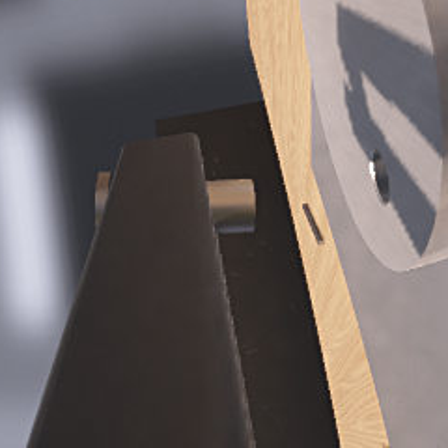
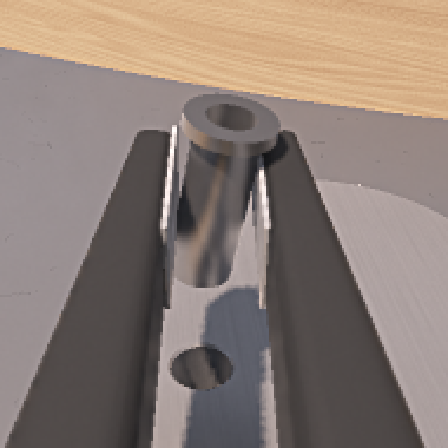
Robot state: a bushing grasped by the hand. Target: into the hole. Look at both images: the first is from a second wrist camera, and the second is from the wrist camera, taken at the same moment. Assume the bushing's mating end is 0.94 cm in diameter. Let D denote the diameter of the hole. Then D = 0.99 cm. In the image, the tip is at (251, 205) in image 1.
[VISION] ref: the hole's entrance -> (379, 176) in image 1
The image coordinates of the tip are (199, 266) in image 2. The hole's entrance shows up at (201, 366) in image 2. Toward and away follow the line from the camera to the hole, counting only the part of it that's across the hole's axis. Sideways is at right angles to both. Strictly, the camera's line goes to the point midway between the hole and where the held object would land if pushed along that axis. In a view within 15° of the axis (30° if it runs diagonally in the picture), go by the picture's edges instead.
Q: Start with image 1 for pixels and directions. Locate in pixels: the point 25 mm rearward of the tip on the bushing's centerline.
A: (106, 208)
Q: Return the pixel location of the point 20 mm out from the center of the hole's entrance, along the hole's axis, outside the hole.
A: (269, 201)
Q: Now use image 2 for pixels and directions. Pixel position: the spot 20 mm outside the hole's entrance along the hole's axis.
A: (200, 281)
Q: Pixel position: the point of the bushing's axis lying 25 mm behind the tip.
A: (230, 123)
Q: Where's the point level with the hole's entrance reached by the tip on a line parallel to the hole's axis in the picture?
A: (201, 366)
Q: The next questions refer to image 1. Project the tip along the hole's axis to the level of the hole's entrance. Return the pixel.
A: (379, 177)
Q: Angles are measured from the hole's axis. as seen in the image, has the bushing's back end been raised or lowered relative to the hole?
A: it's been raised.
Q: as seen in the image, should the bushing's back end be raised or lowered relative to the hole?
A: it should be lowered.
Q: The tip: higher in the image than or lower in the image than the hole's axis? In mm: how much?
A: lower, 0.1 mm
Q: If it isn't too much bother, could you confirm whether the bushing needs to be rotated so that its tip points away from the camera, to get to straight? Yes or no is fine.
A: No
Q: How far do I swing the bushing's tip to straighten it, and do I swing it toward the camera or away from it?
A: 6°, toward the camera
